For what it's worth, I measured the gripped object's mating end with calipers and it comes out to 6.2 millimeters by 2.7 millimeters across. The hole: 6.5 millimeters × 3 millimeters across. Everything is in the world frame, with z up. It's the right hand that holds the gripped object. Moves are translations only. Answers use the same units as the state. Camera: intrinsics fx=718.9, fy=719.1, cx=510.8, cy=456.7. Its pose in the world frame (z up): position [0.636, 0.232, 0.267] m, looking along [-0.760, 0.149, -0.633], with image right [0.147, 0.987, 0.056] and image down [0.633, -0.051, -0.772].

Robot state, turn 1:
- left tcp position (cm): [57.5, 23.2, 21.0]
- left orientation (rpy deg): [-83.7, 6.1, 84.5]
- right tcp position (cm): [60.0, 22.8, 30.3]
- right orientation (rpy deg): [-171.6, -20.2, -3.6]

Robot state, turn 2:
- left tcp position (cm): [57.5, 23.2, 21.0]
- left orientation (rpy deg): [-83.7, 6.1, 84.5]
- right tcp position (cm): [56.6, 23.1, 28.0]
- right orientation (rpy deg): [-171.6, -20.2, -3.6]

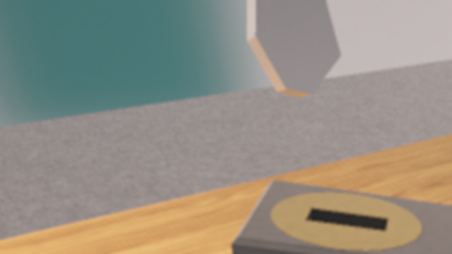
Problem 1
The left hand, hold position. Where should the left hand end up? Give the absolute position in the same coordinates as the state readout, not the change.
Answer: [57.5, 23.2, 21.0]
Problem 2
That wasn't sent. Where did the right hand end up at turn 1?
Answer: [60.0, 22.8, 30.3]
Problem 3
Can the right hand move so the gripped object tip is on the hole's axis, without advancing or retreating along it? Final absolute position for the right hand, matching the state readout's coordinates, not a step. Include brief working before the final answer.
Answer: Now at [56.6, 23.1, 28.0]
Move by [0.0, 0.4, 0.0]
x: 56.6 + 0.0 = 56.6
y: 23.1 + 0.4 = 23.5
z: 28.0 + 0.0 = 28.0
So: [56.6, 23.5, 28.0]
